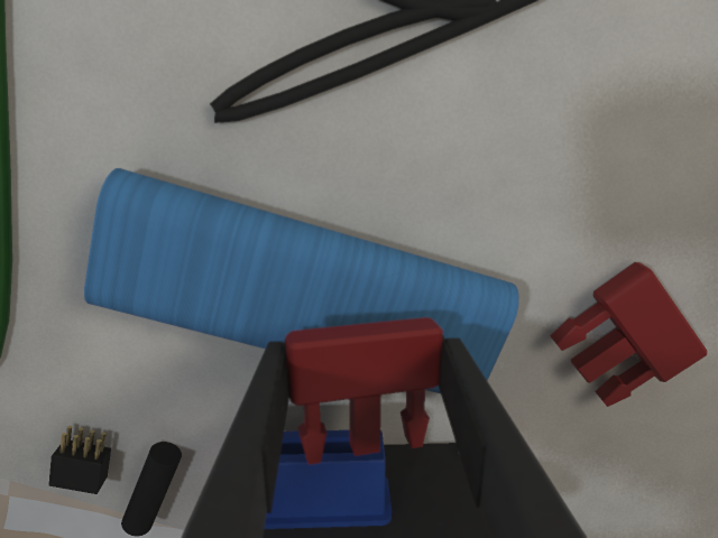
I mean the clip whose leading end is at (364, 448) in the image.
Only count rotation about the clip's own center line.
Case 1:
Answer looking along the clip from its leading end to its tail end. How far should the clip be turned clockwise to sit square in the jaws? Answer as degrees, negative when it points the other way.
-12

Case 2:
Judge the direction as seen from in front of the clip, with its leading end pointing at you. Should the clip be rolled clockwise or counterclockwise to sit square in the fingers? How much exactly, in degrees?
12° counterclockwise

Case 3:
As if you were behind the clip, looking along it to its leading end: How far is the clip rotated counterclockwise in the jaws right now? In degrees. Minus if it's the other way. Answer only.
+12

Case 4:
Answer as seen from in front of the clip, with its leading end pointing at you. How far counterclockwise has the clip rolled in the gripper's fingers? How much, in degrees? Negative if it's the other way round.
-12
